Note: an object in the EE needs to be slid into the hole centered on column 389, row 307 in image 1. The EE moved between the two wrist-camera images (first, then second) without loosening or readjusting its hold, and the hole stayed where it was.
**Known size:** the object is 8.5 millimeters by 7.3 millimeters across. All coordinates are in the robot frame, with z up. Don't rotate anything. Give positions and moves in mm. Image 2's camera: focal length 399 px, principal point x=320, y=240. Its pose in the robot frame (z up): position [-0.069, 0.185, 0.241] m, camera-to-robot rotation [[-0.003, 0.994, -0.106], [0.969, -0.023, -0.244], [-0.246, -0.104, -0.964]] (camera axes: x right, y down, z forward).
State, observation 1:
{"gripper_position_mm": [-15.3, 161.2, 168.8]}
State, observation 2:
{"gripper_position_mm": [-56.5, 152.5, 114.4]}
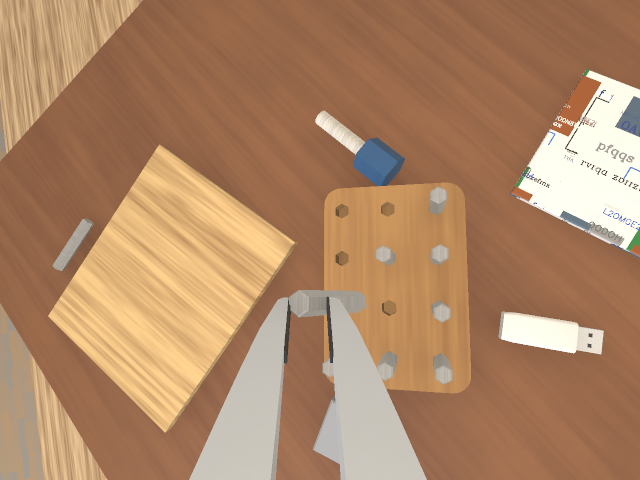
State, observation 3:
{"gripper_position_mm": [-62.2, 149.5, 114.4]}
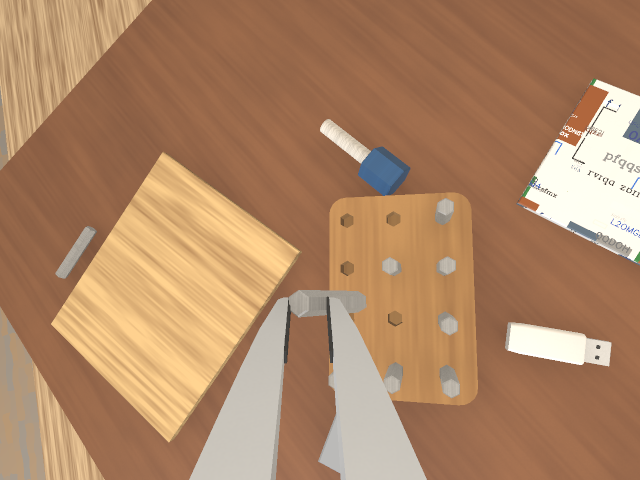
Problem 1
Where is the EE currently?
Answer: [-62.2, 149.5, 114.4]
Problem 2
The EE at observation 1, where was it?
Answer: [-15.3, 161.2, 168.8]
